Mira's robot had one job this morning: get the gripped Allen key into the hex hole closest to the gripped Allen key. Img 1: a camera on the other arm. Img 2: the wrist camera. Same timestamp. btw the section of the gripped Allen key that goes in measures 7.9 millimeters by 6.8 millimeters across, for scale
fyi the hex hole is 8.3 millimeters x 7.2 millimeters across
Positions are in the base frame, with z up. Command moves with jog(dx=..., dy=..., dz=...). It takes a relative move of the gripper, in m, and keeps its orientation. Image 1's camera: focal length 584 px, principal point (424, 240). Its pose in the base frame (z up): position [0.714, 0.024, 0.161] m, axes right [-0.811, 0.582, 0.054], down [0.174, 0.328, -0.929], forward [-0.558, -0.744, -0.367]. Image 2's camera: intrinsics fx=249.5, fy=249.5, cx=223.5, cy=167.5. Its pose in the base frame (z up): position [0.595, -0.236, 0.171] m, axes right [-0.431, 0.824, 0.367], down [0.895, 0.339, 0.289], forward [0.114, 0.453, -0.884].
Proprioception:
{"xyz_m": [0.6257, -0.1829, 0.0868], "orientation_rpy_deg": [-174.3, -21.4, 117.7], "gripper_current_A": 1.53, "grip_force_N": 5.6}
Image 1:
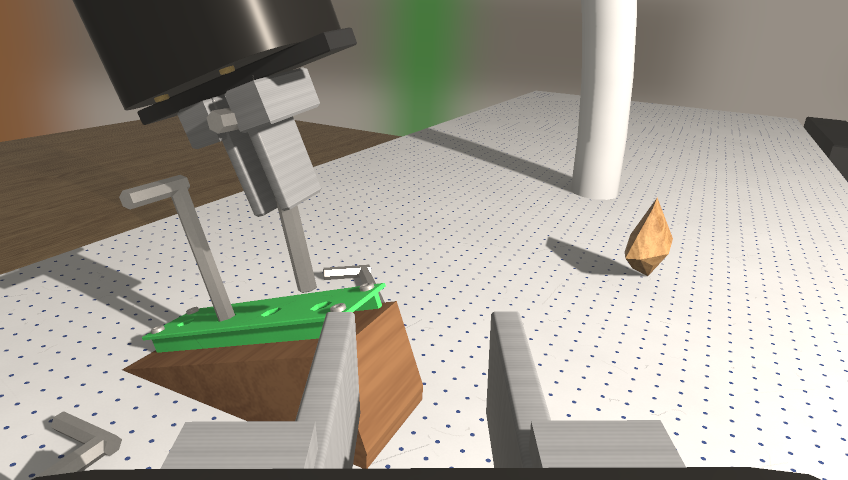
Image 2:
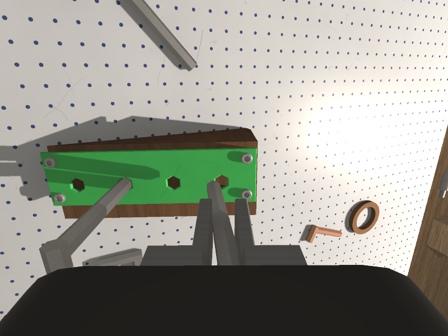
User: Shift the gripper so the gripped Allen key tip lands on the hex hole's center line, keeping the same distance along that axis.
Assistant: jog(dx=-0.0015, dy=0.0039, dz=0.0016)

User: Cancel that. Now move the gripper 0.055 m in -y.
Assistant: jog(dx=0.0000, dy=-0.0550, dz=0.0000)
